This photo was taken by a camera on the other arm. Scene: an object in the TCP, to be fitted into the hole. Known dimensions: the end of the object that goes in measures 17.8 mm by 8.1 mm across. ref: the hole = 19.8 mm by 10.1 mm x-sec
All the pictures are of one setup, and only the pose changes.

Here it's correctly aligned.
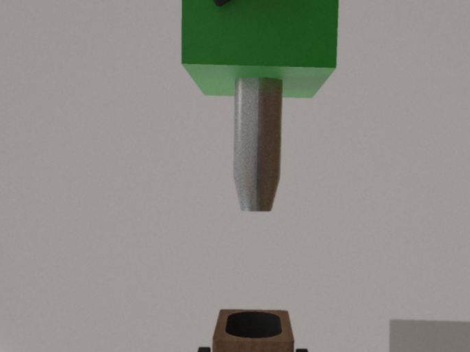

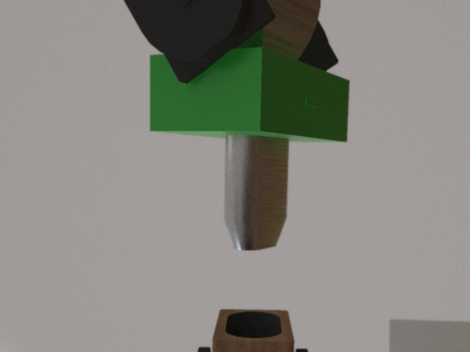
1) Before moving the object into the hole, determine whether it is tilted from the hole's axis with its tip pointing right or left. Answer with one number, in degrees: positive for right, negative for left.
-0.2
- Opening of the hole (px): [253, 323]
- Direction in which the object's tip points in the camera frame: [-0.03, 0.99, 0.14]
